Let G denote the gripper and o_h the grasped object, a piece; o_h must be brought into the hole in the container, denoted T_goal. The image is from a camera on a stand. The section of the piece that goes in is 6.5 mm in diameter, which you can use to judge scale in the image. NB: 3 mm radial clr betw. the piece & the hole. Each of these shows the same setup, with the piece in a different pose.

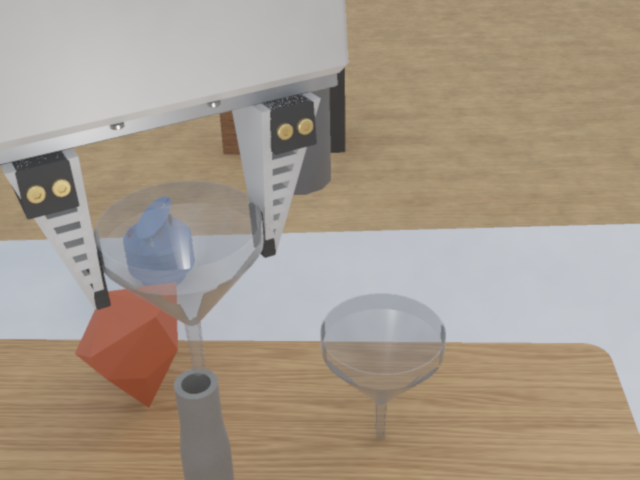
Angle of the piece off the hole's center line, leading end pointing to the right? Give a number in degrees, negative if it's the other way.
0
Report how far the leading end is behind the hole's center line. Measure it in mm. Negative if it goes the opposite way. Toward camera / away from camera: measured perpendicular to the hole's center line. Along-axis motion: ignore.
1
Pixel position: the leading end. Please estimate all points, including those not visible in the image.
(199, 371)
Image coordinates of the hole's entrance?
(195, 383)
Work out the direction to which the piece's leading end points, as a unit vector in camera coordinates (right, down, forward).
[0.02, 0.83, 0.56]
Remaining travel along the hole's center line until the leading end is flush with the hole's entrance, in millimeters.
5 mm

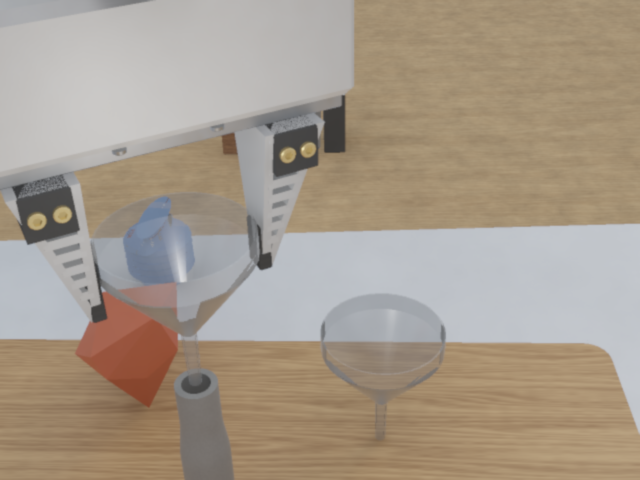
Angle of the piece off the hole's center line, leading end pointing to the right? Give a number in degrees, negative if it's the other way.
0
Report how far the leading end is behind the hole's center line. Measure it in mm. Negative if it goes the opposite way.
0
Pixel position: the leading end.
(195, 381)
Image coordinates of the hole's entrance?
(195, 383)
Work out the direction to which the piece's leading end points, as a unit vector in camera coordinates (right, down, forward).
[0.02, 0.83, 0.56]
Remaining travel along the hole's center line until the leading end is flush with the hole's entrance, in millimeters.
1 mm

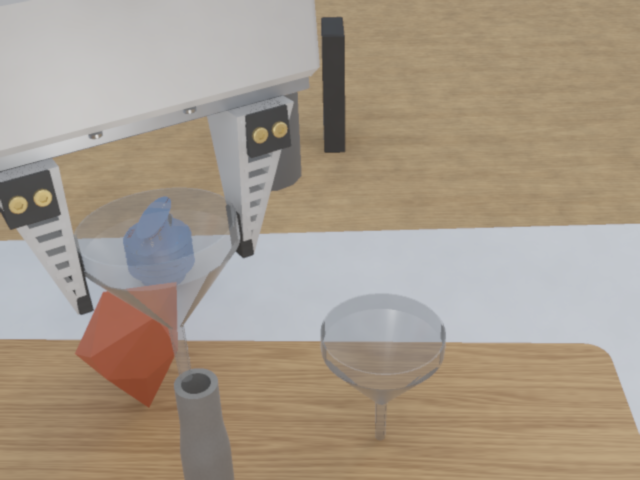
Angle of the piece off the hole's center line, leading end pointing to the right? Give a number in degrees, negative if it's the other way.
2
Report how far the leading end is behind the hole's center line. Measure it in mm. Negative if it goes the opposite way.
3
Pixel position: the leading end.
(186, 377)
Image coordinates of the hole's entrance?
(195, 383)
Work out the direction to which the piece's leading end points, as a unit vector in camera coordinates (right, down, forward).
[0.08, 0.86, 0.50]
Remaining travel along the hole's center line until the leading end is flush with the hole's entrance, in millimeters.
1 mm

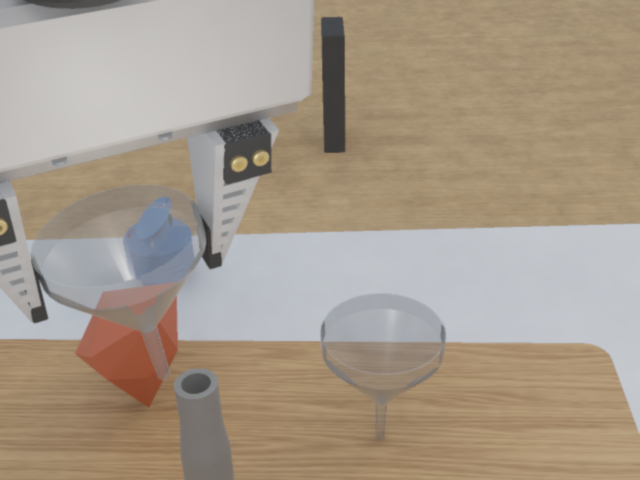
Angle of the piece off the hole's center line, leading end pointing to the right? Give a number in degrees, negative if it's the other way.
6
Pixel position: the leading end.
(164, 375)
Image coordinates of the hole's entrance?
(195, 383)
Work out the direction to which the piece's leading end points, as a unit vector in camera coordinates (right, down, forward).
[0.12, 0.79, 0.60]
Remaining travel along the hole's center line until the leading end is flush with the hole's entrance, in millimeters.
7 mm
